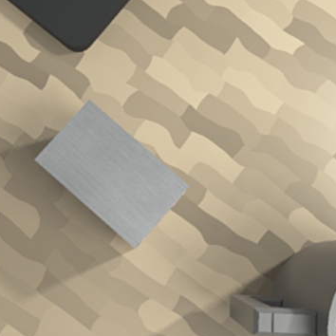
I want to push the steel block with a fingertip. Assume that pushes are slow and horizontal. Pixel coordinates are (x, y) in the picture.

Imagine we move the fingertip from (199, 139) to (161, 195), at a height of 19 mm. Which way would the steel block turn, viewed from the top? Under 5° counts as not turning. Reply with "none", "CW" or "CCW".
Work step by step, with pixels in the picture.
In the picture, it goes mostly down.
The center of mass is at (114, 180).
The push's line passes right of the center of mass.
Pushing down, right of the center of mass, turns it clockwise.
Answer: CW
